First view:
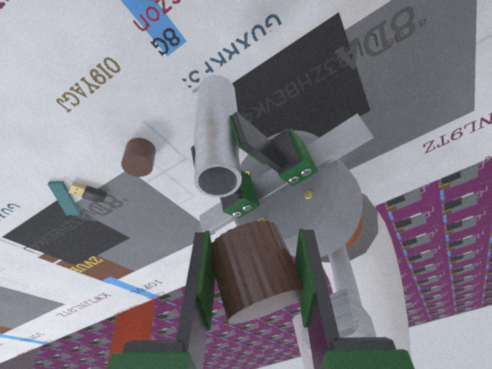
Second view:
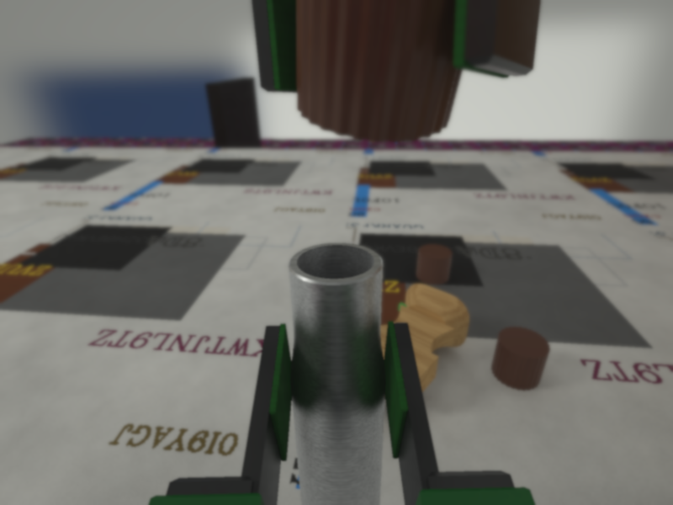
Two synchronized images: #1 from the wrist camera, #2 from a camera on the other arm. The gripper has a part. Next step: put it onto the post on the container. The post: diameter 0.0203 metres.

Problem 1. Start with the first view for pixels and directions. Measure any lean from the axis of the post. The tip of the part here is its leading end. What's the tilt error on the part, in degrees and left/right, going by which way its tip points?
14° left

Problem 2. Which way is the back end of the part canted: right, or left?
It's canted right.

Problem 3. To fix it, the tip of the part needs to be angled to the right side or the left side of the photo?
It needs to be angled to the right side.

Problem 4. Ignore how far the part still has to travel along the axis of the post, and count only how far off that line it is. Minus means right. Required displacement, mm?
8.8 mm

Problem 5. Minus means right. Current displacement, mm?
-8.8 mm

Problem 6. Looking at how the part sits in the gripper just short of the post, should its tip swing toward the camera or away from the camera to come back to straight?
Its tip should swing 10° away from the camera.
